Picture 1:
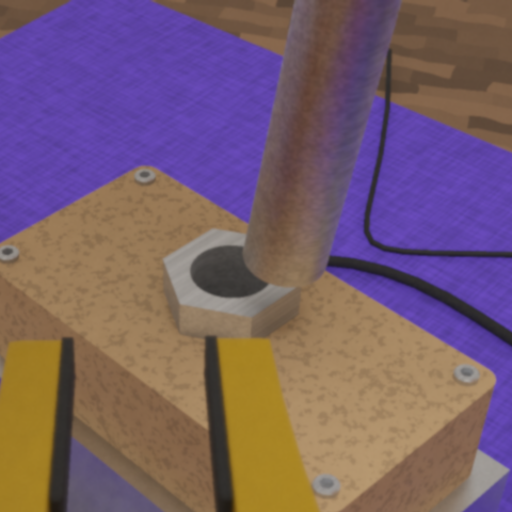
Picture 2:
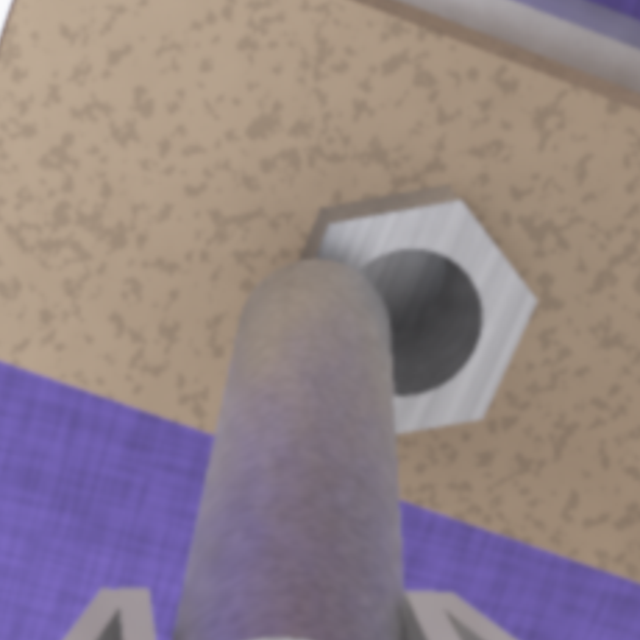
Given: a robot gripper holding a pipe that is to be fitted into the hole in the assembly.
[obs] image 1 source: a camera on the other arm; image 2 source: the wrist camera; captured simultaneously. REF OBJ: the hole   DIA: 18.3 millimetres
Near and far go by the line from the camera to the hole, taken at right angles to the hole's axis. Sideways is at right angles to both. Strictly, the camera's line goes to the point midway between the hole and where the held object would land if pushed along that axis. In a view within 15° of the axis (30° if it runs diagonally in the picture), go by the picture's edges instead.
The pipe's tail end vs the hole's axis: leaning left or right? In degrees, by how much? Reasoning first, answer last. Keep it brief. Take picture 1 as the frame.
Tip at (284, 257)
50 mm back along its center line: (334, 54)
If it were straight, that would be at (302, 40)
The difference has a component of 32.4 px right
At about 5.61 px/mm, that's 32.4 / 5.61 = 5.8 mm
Its tail end leans asin(5.8 / 50) = 7° that way, so its tip points left
So: 7 degrees right
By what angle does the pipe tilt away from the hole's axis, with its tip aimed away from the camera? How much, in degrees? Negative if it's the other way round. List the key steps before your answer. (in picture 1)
If it were straight, the pipe would be seen about 51° from end-on
It's seen about 48° from end-on
Its tail end leans 51 - 48 = 3° closer to the camera, so its tip points farther from the camera
So: 3
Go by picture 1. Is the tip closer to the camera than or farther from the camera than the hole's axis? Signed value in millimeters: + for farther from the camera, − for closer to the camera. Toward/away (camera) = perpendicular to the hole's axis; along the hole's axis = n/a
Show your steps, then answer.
Picture 1: tip at (284, 257), hole at (231, 271)
Picture 2: tip at (313, 335), hole at (407, 323)
Let g be the gap along the axis, d the offset away from picture 1's camera, and s the offset to the right in picture 1
s ≈ 11.2 mm
In picture 1 it looks 3.2 mm out along the axis: 0.77 g + 0.64 d - 0.02 s = 3.2
In picture 2 it looks -4.4 mm out along the axis: 0.31 g + 0.93 d - 0.18 s = -4.4
Solving: g = 9.1 mm, d = -5.6 mm
So: -5.6
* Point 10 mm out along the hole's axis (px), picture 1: (232, 234)
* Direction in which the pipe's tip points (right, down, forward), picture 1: [-0.08, 0.63, 0.77]
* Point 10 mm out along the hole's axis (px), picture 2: (420, 346)
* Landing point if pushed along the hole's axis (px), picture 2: (305, 314)
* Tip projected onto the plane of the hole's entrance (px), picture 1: (281, 290)
